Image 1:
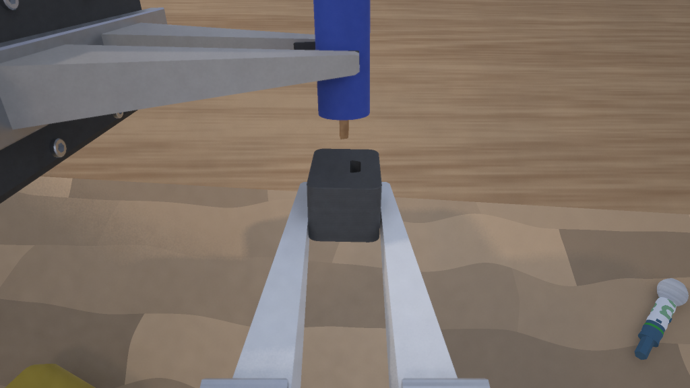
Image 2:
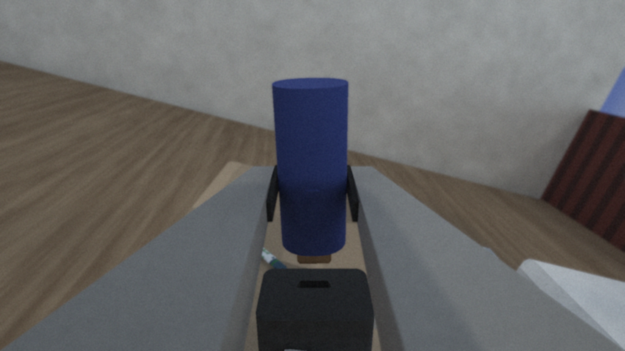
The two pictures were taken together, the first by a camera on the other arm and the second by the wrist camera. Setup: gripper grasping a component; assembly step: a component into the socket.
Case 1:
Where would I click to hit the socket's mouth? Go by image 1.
[355, 166]
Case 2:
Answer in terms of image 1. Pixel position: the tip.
[344, 134]
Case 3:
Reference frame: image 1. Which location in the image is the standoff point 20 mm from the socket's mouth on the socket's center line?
[356, 101]
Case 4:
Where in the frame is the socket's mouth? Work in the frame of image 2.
[313, 284]
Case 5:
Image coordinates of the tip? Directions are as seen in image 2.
[314, 261]
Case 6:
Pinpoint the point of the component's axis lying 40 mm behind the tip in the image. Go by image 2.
[310, 108]
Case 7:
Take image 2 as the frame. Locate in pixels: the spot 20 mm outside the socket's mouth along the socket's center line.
[314, 220]
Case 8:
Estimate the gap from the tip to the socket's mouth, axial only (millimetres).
10.0 mm
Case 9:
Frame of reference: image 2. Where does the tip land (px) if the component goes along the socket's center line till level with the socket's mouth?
[314, 292]
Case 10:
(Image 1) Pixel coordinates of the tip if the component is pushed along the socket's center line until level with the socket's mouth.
[344, 166]
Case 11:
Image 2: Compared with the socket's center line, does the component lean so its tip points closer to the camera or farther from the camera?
farther
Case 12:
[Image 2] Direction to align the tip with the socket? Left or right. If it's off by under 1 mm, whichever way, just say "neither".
neither
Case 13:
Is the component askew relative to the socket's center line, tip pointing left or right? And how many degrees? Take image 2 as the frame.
right, 1°
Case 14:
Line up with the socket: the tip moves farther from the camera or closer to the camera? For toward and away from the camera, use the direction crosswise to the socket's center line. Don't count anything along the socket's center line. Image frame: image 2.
farther
